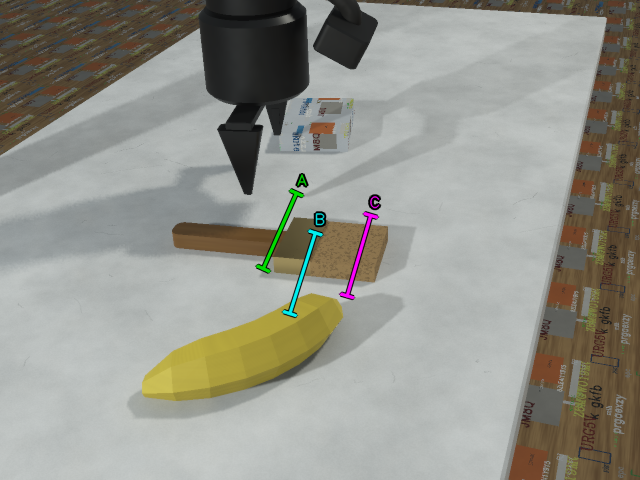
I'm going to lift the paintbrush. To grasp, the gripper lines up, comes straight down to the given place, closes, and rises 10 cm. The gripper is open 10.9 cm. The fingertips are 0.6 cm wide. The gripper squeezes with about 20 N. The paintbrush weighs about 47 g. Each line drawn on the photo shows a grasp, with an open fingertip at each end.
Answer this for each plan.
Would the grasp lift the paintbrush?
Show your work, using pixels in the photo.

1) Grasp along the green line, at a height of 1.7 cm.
Open fingertips: (263, 268) and (296, 193)
Way in: clear.
Between the pads: nothing. They close 0.4 cm short of it.
Answer: No
